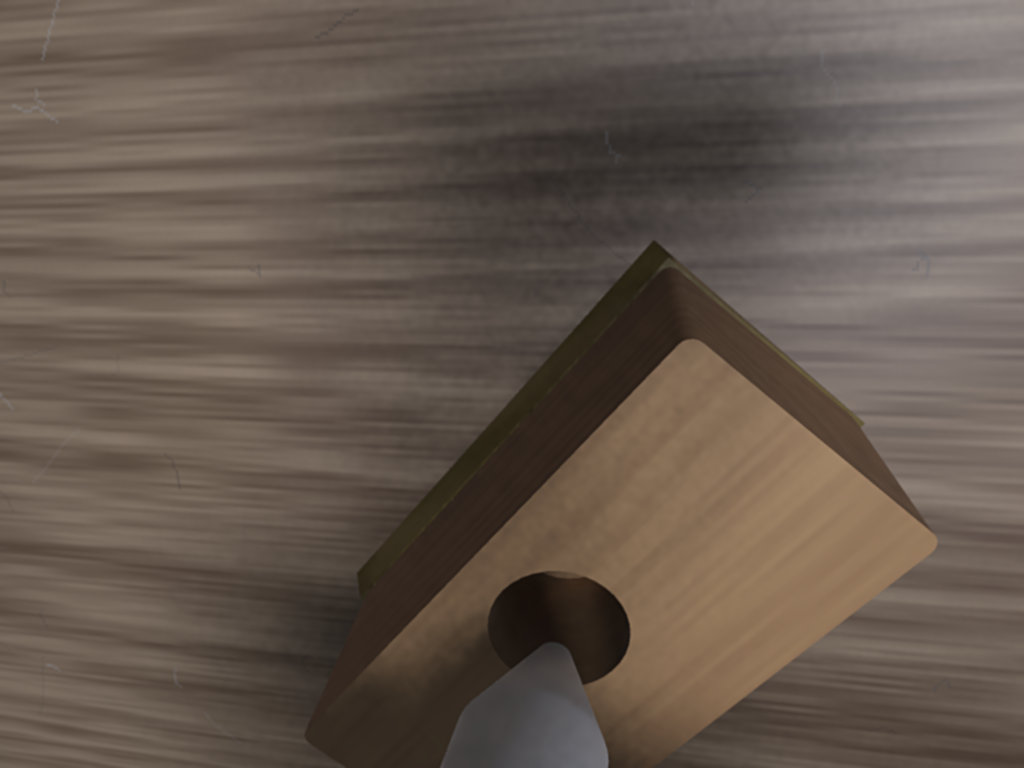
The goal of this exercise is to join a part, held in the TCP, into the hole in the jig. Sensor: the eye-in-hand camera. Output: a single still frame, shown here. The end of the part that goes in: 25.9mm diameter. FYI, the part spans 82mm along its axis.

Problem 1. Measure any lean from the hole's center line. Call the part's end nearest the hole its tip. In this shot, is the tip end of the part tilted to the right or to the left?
It's tilted to the right.
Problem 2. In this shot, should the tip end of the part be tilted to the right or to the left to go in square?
It should be tilted to the left.
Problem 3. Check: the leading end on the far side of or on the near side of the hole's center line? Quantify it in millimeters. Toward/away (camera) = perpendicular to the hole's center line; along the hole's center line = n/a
far side, 4.3 mm
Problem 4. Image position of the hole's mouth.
(558, 631)
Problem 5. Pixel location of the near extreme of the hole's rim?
(563, 571)
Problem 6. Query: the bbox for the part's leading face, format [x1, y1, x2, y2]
[538, 642, 571, 669]
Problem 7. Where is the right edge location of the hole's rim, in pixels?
(630, 639)
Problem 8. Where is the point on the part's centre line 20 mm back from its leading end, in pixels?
(534, 734)
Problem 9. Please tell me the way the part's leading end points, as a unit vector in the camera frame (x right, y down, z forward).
[0.23, -0.35, 0.91]
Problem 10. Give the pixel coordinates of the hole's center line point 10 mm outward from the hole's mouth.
(555, 667)
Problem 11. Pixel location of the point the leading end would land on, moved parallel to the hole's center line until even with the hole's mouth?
(555, 648)
